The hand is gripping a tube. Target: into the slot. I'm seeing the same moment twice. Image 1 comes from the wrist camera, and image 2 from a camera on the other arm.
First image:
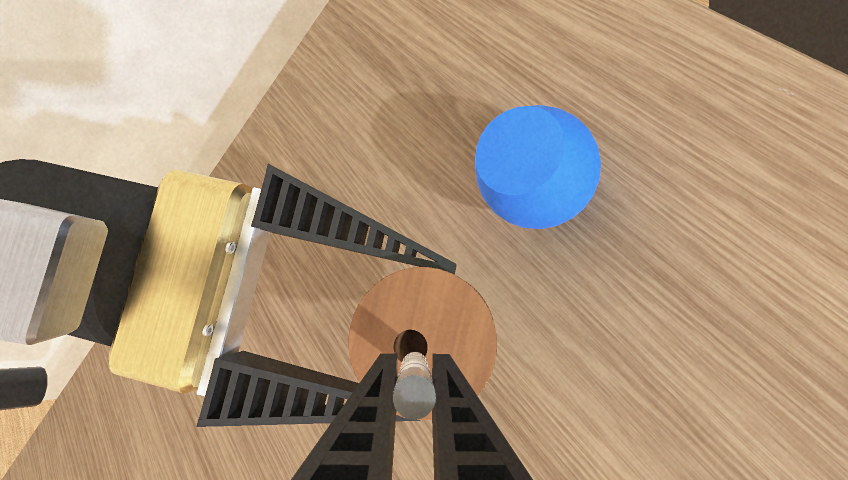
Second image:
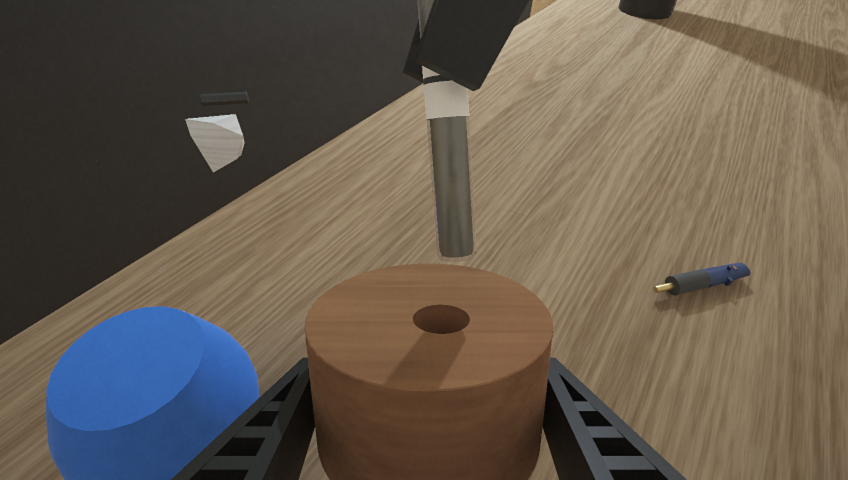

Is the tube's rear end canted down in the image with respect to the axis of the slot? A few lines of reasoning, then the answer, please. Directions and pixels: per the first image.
Tip at (414,365)
50 mm back along its center line: (414,389)
If it were straight, that would be at (380,399)
The difference has a component of 10.0 px up in the image
At about 4.6 px/mm, that's 10.0 / 4.6 = 2.2 mm
Its rear end leans asin(2.2 / 50) = 3° that way, so its tip points down in the image
Answer: no
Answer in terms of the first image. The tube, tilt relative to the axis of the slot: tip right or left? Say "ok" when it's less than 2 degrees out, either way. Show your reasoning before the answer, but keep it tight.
Tip at (414,365)
50 mm back along its center line: (414,389)
If it were straight, that would be at (380,399)
The difference has a component of 33.5 px right
At about 4.37 px/mm, that's 33.5 / 4.37 = 7.7 mm
Its rear end leans asin(7.7 / 50) = 9° that way, so its tip points left
Answer: left
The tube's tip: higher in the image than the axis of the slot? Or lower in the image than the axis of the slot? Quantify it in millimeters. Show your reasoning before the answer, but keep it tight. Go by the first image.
Tip at (414,365), slot at (410,347)
Gap along the axis ≈ 12.7 mm
Pushed straight in, it lands at (420,359)
Its miss has a component of 12.5 px down in the image
Scale that way ≈ 2.82 px/mm
Offset = 12.5 / 2.82 = 4.4 mm
Answer: lower, 4.4 mm
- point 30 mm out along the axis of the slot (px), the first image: (393,358)
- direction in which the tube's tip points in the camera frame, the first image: [-0.03, 0.17, 0.99]
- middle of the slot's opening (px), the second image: (441,318)
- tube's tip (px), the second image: (457,257)
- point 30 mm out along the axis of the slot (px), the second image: (442,184)
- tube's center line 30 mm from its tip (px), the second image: (447,116)
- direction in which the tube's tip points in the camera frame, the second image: [0.08, 0.97, 0.21]
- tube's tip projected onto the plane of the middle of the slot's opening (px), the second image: (455,308)
